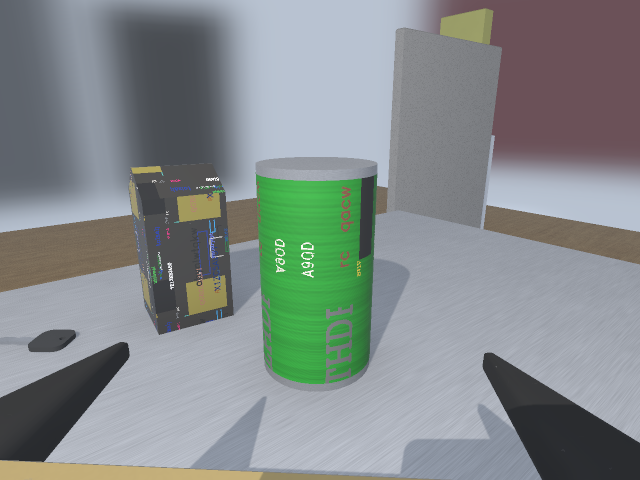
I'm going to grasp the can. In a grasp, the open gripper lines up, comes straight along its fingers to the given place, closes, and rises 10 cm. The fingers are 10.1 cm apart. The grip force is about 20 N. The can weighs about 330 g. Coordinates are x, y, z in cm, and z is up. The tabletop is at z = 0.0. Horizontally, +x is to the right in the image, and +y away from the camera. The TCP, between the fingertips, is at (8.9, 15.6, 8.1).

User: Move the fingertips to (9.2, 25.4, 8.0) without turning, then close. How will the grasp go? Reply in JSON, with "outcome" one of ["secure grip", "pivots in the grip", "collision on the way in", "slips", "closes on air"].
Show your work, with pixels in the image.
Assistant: Open fingertips: (219, 248) and (414, 251)
Their height above the table: 8.0 cm
Way in: clear.
The fingers overlap it by 0.9 cm from their tips.
They meet a corner or a slope.
That's too steep for friction to hold.
Answer: {"outcome": "slips"}
